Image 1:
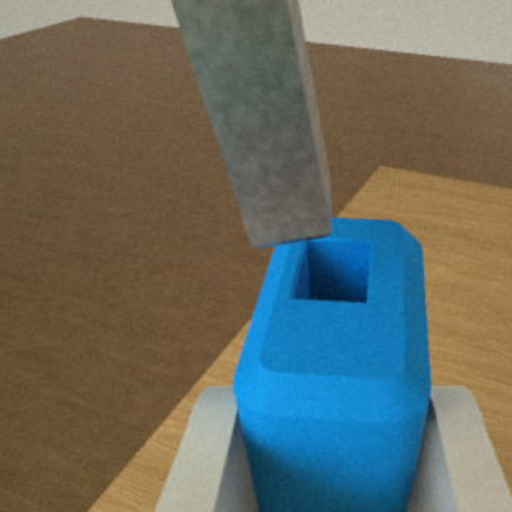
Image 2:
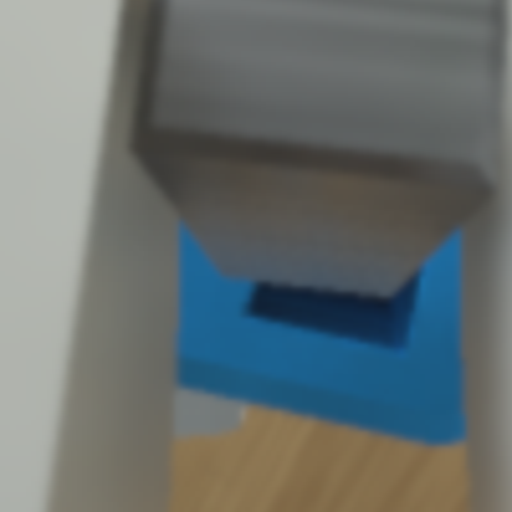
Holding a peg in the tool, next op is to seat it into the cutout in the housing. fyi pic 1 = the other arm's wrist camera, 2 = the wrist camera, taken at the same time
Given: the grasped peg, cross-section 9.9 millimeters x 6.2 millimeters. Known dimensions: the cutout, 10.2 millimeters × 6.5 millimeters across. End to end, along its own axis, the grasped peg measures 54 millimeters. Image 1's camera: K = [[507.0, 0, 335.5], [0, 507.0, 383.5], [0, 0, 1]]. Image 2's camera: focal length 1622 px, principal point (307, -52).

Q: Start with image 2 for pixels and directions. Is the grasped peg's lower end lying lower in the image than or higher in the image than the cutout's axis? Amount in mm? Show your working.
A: Tip at (312, 234), cutout at (337, 283)
Gap along the axis ≈ 6.3 mm
Pushed straight in, it lands at (313, 226)
Its miss has a component of 56.9 px toward the top of the picture
Scale that way ≈ 16.09 px/mm
Offset = 56.9 / 16.09 = 3.5 mm
So: Higher, 3.5 mm

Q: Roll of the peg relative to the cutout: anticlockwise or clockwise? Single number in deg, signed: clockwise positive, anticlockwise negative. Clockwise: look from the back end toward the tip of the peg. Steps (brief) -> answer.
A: Across its tip, its midline runs from (239, 225) to (386, 242)
Matched to the cutout, that would run from (240, 217) to (384, 250)
So it's rolled about 6° anticlockwise
So: -6

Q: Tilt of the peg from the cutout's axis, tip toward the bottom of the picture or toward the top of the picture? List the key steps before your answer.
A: Tip at (312, 234)
50 mm back along its center line: (322, 79)
If it were straight, that would be at (304, 374)
The difference has a component of 293.1 px toward the top of the picture
At about 34.87 px/mm, that's 293.1 / 34.87 = 8.4 mm
Its back end leans asin(8.4 / 50) = 10° that way, so its tip points toward the bottom of the picture
So: Down

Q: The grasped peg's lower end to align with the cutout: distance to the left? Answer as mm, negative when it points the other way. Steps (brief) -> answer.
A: Tip at (312, 234), cutout at (337, 283)
Gap along the axis ≈ 6.3 mm
Pushed straight in, it lands at (313, 226)
Its miss has a component of 23.9 px to the left
Scale that way ≈ 15.88 px/mm
Offset = 23.9 / 15.88 = 1.5 mm
So: -1.5

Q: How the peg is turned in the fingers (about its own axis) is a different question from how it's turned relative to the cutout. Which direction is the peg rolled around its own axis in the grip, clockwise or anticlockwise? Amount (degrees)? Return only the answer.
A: Clockwise, 6°
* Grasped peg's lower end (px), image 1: (295, 214)
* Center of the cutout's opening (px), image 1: (334, 266)
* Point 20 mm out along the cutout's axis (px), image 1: (334, 7)
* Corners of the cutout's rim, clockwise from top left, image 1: (307, 237), (371, 240), (366, 300), (292, 296)
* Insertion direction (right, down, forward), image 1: [0.00, 0.70, 0.72]
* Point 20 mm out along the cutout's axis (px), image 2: (341, 326)
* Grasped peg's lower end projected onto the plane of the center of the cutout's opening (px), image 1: (298, 278)
